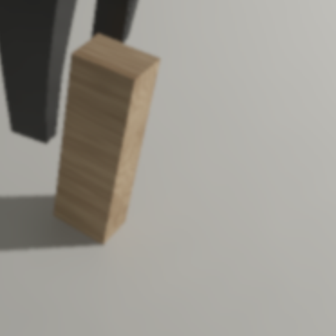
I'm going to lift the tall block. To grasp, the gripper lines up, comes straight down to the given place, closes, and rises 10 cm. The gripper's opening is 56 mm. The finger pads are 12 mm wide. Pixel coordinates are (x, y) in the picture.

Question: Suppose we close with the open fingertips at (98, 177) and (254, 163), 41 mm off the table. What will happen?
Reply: A finger catches its edge, and pushes it aside.
